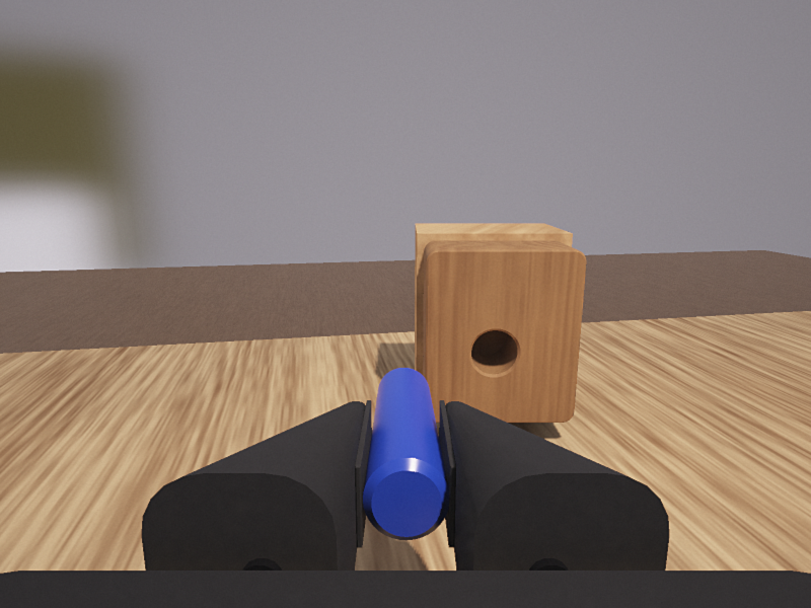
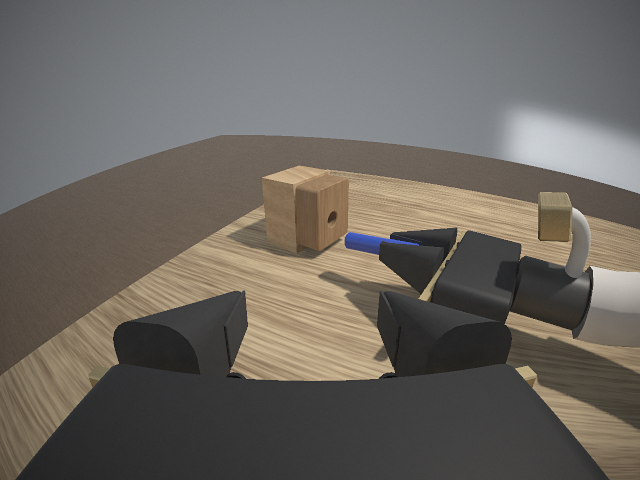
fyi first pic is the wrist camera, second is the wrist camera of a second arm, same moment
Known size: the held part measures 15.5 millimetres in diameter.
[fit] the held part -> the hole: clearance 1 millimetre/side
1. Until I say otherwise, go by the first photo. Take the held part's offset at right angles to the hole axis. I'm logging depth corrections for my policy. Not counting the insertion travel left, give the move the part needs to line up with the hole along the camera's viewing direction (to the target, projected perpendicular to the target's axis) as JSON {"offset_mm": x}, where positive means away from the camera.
{"offset_mm": 10.2}
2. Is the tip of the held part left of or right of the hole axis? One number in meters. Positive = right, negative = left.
-0.0326
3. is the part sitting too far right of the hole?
no
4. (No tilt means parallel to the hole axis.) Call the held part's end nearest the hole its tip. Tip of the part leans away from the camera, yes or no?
Yes
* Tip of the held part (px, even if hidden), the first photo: (403, 391)
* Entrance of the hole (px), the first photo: (494, 353)
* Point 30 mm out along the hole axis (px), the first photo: (510, 383)
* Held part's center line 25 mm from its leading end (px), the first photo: (404, 419)
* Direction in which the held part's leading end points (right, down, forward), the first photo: [-0.01, -0.12, 0.99]
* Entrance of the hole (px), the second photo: (332, 219)
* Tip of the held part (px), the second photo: (347, 240)
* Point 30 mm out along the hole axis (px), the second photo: (356, 226)
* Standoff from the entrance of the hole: 0.0405 m
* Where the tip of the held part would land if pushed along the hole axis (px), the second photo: (313, 229)
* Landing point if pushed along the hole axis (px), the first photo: (404, 348)
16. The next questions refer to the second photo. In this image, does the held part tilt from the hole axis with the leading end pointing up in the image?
No
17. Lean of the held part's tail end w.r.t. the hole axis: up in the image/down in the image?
Up
